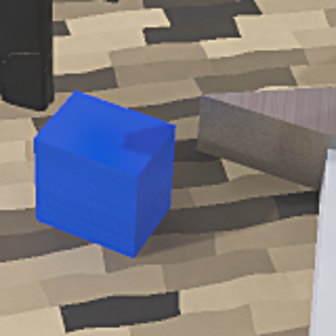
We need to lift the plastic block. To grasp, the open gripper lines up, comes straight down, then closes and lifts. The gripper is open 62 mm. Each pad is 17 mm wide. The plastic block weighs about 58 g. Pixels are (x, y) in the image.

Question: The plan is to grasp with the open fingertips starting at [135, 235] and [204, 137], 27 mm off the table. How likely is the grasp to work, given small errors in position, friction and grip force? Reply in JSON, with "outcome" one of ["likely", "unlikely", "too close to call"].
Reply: {"outcome": "too close to call"}
